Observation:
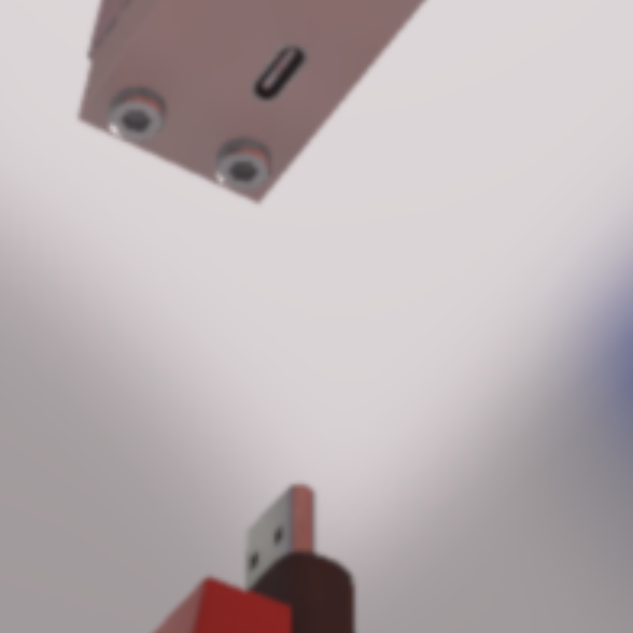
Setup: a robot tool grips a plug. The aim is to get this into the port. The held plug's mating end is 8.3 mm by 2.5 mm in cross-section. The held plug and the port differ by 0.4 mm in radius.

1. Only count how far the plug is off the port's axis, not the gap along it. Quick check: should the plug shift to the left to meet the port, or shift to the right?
It should shift to the left.
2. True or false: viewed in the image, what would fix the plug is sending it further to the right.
False
